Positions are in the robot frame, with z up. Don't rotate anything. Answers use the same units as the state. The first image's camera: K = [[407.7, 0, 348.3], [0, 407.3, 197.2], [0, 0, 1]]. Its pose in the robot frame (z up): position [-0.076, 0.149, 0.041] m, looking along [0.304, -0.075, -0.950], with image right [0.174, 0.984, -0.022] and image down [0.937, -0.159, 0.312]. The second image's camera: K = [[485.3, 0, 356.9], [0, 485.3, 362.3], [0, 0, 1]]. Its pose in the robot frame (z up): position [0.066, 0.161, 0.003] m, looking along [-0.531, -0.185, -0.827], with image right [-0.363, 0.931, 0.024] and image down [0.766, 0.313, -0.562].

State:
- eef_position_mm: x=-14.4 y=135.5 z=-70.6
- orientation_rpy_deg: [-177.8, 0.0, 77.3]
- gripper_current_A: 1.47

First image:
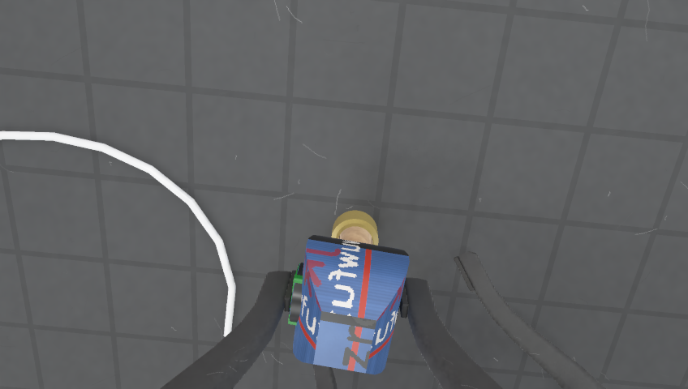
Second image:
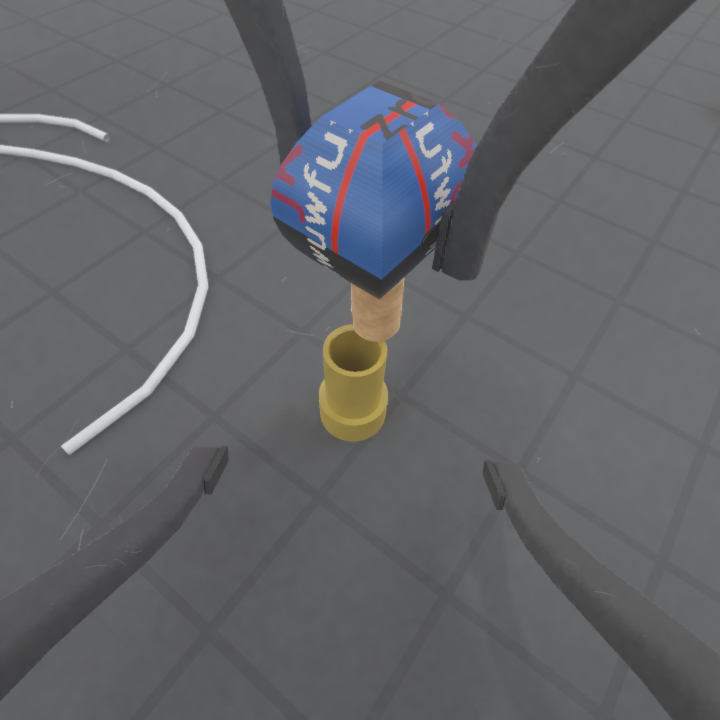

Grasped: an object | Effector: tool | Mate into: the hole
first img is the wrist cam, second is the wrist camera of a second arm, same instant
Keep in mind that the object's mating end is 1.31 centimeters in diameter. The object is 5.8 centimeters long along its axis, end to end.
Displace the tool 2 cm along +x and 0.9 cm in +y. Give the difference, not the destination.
x=20.0 y=9.0 z=0.0

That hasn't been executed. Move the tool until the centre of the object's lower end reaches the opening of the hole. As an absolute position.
x=-4.4 y=133.3 z=-71.0
